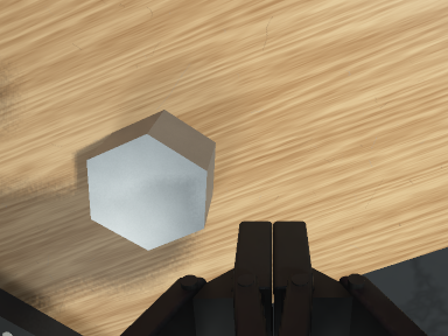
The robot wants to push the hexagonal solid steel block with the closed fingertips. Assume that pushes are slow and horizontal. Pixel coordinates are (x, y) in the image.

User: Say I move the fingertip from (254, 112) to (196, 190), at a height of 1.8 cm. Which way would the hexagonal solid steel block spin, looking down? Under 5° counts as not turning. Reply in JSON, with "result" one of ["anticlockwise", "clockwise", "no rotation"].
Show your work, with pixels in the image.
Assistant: In the image, it goes mostly down.
The center of mass is at (156, 178).
The push's line passes right of the center of mass.
Pushing down, right of the center of mass, turns it clockwise.
Answer: {"result": "clockwise"}
